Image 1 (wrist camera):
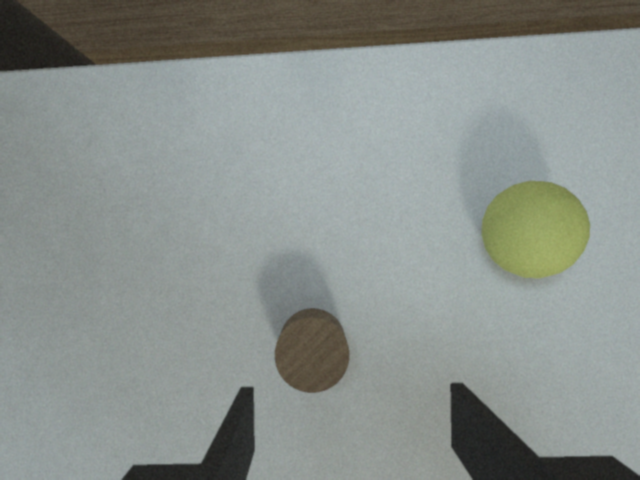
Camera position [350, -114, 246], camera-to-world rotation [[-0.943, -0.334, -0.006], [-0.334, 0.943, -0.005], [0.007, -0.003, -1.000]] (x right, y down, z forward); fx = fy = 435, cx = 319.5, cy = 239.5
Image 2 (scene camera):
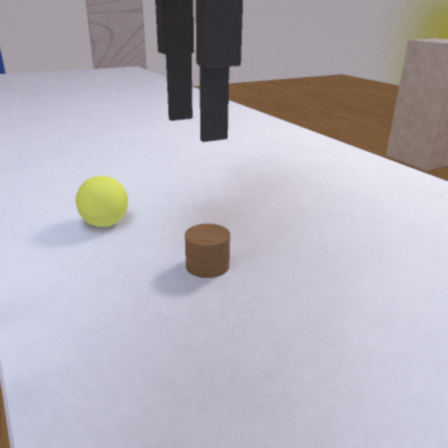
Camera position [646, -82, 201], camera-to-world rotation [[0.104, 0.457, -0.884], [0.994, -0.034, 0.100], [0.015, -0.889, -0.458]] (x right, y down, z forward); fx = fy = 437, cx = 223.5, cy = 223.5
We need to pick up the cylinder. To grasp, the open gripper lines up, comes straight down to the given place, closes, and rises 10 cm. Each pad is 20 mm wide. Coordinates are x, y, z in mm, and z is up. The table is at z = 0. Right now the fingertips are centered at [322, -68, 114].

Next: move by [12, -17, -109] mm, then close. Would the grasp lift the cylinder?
No.

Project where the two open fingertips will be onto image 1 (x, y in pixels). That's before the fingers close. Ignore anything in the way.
[272, 301] and [378, 299]

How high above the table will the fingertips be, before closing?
5 mm

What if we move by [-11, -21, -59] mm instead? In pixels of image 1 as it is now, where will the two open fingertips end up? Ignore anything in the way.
[314, 327] and [448, 324]

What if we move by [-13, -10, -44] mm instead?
[310, 360] and [455, 357]

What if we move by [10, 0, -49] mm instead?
[248, 361] and [390, 359]

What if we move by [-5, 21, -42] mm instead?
[263, 428] and [411, 426]

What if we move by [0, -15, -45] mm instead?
[282, 338] and [428, 336]

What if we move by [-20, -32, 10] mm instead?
[356, 349] and [566, 346]

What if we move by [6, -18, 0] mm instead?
[256, 353] and [451, 350]

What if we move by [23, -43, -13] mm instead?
[238, 255] and [415, 252]
